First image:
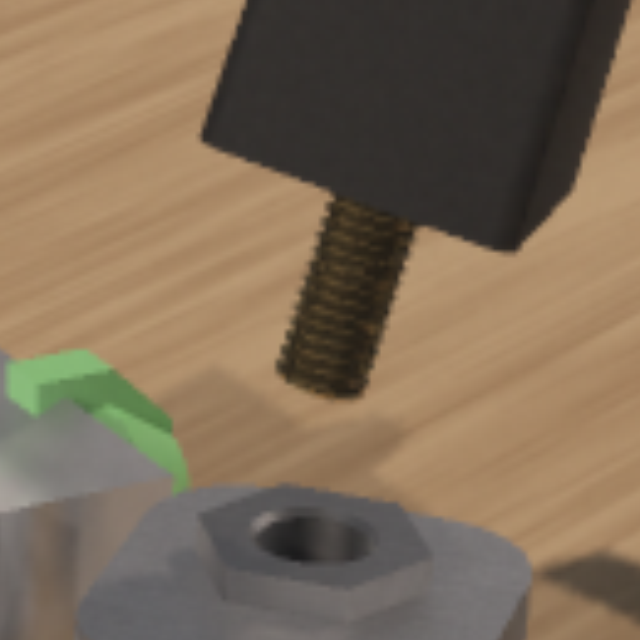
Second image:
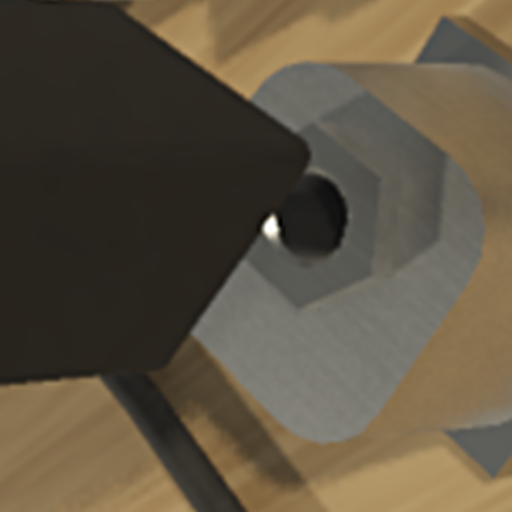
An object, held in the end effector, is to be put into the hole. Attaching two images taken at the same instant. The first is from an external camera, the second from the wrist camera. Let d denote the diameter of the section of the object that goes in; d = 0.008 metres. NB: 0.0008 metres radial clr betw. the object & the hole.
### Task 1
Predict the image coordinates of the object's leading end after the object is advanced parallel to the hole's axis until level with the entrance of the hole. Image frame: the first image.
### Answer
(309, 513)
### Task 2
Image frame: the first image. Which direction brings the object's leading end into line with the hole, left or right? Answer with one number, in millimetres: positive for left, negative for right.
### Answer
-1
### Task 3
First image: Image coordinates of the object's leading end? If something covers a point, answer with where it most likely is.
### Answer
(318, 383)
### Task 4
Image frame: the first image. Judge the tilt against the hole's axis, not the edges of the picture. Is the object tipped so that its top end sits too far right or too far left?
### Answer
right
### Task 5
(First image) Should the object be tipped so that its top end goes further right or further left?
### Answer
left
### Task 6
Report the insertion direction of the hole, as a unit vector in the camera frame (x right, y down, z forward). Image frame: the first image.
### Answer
[-0.04, 0.91, 0.41]
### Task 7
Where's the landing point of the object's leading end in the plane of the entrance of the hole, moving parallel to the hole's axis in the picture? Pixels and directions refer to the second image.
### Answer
(313, 179)
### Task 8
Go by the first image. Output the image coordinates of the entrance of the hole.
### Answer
(314, 535)
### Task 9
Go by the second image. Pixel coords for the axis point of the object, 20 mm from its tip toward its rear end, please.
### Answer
(126, 184)
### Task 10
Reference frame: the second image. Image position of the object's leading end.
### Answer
(232, 181)
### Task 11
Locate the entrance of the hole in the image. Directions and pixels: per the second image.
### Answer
(305, 216)
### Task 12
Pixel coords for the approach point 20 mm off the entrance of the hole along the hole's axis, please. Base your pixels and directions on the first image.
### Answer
(330, 313)
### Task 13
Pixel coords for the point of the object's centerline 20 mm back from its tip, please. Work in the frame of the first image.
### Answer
(390, 160)
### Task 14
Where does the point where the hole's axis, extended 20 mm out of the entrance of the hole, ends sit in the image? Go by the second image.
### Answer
(167, 221)
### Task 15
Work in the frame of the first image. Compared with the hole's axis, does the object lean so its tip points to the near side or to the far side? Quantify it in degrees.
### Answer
5.7° to the near side
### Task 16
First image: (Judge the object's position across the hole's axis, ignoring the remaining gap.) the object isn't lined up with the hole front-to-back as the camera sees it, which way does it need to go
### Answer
forward, toward the camera
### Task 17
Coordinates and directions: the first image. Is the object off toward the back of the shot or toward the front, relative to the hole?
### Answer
Toward the back
